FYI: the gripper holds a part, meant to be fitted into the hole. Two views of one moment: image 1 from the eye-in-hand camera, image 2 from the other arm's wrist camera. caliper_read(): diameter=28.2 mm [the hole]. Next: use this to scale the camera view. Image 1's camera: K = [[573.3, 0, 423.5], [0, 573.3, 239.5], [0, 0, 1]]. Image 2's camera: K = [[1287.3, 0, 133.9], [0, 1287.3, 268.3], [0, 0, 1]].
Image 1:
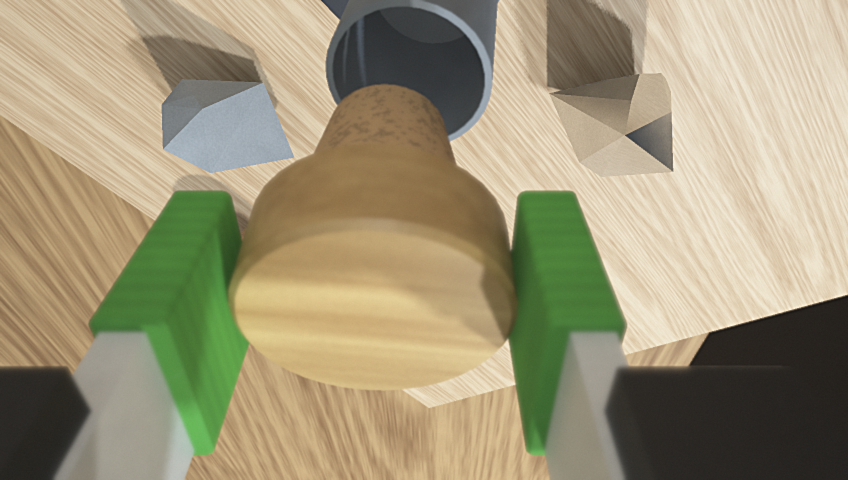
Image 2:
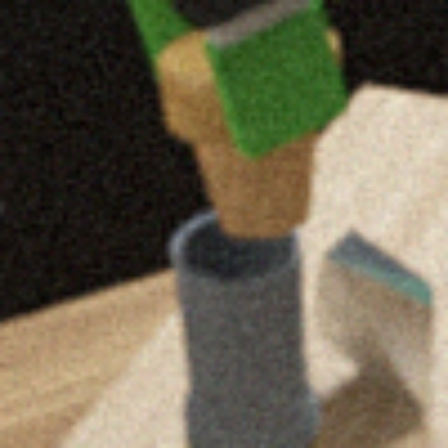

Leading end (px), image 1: (387, 135)
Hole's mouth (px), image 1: (408, 81)
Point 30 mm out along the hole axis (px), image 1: (380, 191)
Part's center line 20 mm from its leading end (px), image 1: (382, 212)
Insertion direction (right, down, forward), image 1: [0.12, -0.73, 0.67]
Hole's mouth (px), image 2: (237, 245)
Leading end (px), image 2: (265, 215)
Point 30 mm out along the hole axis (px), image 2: (228, 135)
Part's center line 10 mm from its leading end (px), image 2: (261, 177)
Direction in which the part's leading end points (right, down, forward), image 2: [0.15, 0.86, 0.49]
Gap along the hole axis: 8.1 mm
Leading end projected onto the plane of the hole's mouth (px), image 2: (267, 244)
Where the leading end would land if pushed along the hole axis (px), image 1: (394, 109)
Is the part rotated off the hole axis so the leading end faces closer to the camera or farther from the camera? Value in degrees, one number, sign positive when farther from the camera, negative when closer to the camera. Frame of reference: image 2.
-6
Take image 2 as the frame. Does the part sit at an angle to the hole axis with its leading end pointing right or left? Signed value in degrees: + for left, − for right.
-2
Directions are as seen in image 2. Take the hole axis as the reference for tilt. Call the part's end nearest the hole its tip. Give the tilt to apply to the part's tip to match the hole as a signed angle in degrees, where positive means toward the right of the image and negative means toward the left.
-2°
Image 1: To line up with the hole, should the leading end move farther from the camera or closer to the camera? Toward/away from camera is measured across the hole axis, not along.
Closer
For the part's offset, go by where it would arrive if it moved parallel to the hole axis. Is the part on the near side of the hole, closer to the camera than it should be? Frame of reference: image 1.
No
